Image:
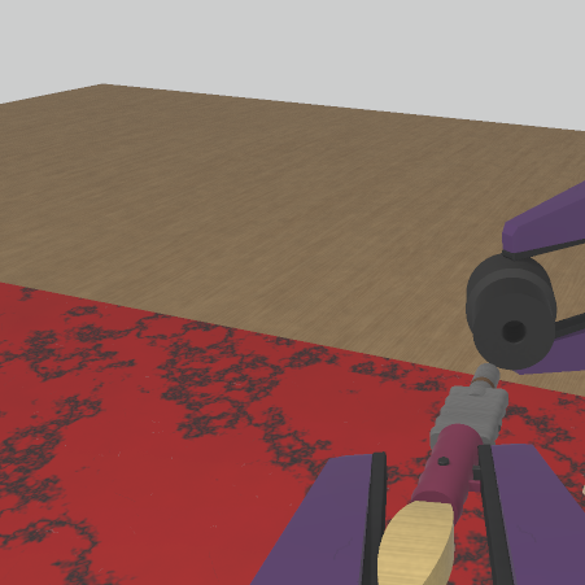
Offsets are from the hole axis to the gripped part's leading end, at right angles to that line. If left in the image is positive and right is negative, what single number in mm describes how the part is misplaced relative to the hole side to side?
+5.6 mm

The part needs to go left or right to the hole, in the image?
Right

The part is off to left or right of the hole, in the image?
Left

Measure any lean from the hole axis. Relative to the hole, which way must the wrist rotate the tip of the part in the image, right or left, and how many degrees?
Left, 11 degrees

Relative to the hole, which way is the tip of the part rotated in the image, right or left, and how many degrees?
Right, 11 degrees

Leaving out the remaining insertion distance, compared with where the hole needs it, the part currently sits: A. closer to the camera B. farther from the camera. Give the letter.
A

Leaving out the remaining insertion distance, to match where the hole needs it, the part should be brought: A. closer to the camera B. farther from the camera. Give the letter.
B

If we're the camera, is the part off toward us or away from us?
toward us
